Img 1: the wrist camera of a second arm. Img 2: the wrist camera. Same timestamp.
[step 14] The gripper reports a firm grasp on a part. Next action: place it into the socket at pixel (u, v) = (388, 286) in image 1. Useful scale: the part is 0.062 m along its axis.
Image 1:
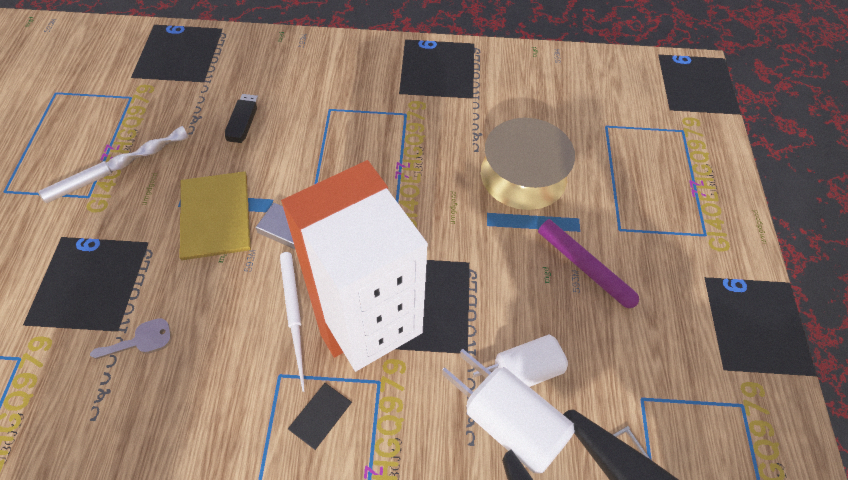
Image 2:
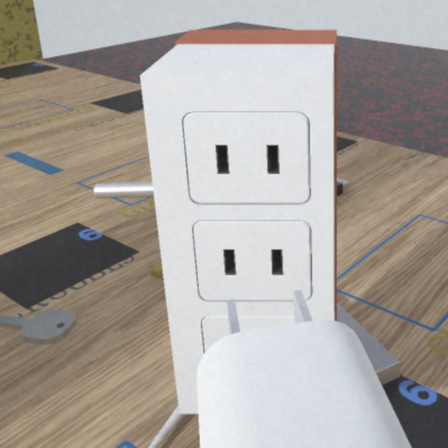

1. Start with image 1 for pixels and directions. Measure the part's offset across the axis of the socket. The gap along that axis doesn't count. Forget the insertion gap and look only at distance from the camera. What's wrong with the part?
Too far from the camera.
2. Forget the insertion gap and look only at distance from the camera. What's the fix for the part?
Move it toward the camera.
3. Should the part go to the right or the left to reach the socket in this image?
The left
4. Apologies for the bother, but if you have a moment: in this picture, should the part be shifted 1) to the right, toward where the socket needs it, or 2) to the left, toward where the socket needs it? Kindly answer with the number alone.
2
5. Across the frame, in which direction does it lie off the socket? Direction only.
right
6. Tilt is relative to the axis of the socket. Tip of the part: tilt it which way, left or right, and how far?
15° to the right
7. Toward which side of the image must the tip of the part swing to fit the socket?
Right
